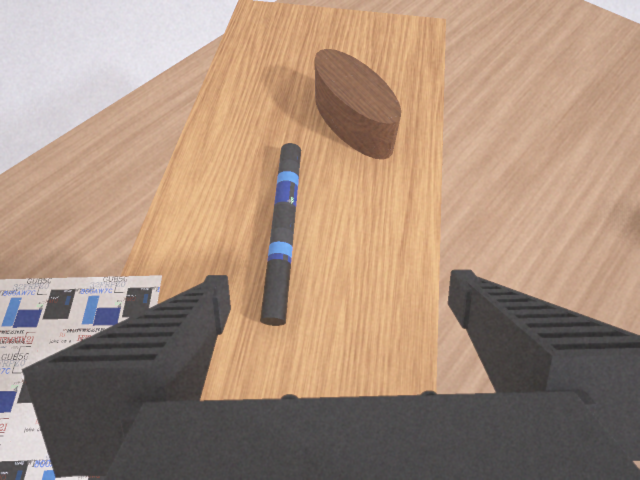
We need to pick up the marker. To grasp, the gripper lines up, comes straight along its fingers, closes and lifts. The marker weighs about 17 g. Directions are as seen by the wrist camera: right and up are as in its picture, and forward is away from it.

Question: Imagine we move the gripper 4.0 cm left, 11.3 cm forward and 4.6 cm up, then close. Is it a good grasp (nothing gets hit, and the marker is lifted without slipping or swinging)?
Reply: No

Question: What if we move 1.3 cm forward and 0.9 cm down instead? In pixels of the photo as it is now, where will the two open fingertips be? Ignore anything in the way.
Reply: [236, 309] and [440, 304]

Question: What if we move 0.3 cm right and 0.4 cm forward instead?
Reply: [237, 291] and [452, 286]

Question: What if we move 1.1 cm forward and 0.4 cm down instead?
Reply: [234, 298] and [441, 294]
